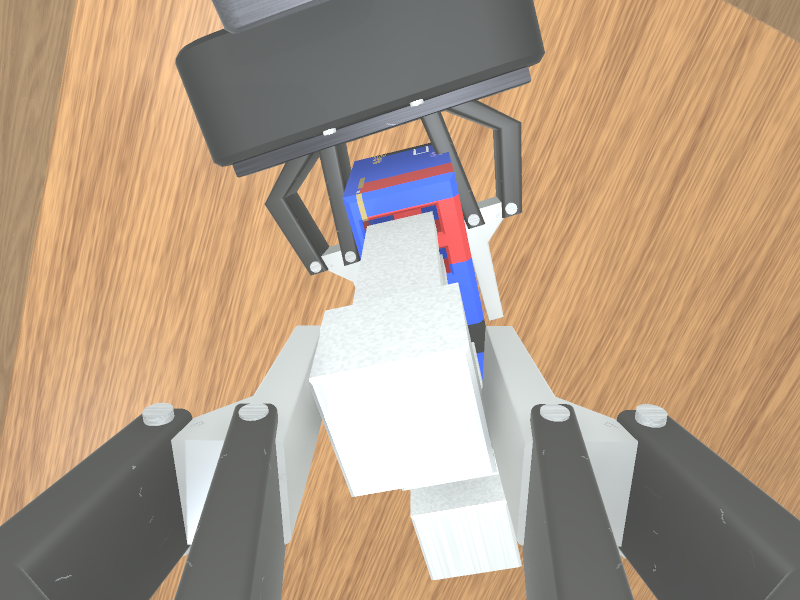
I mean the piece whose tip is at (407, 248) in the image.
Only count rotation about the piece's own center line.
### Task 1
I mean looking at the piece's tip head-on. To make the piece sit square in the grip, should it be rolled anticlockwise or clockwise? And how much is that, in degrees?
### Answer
anticlockwise, 14°
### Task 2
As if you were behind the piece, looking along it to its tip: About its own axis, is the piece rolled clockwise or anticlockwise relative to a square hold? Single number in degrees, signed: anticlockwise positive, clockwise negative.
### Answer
14
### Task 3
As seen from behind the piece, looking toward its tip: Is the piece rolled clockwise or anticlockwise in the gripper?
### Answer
anticlockwise
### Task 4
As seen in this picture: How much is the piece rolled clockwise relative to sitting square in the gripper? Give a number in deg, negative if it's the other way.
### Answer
-14
